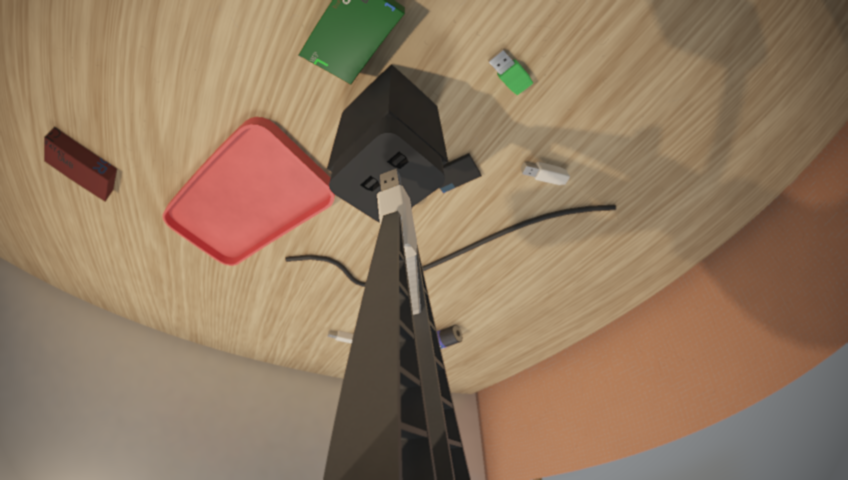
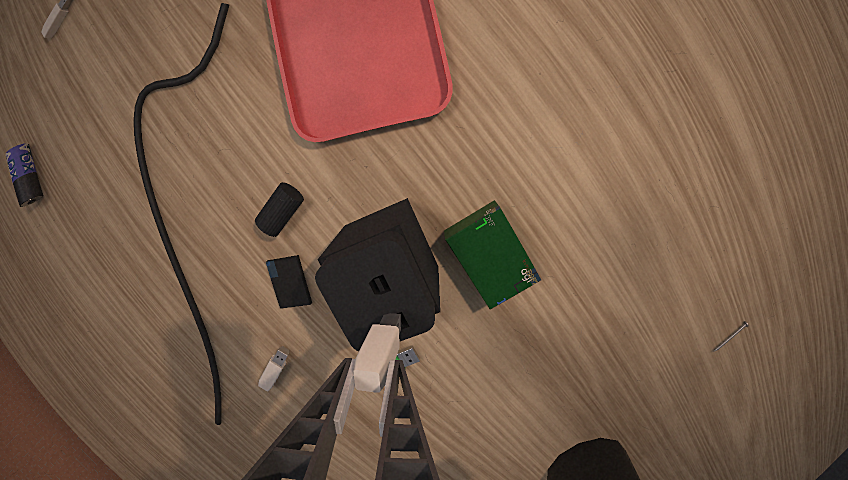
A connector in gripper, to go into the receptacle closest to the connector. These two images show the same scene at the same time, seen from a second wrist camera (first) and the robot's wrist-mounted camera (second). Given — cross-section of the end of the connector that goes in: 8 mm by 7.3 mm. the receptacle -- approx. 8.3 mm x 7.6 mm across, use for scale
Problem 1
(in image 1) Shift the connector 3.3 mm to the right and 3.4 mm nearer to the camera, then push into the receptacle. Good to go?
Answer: Not yet. Tilt the connector's back end 6° to the left and 6° nearer to the camera, pivoting on its tip. Roll it 23° anticlockwise, as seen from its back end. Then make that move, and guide it straight in.
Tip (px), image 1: (391, 176)
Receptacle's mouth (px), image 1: (398, 161)
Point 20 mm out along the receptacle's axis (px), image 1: (398, 189)
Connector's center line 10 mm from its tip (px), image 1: (393, 192)
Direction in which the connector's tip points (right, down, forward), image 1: [-0.15, -0.81, 0.57]
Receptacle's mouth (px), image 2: (398, 322)
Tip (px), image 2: (392, 321)
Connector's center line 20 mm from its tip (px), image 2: (381, 347)
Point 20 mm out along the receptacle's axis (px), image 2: (394, 345)
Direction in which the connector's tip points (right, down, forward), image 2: [0.15, -0.34, 0.93]
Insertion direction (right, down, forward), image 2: [0.02, -0.29, 0.96]
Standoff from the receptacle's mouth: 7.3 mm
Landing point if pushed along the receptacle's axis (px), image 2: (393, 313)
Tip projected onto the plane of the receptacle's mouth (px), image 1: (391, 166)
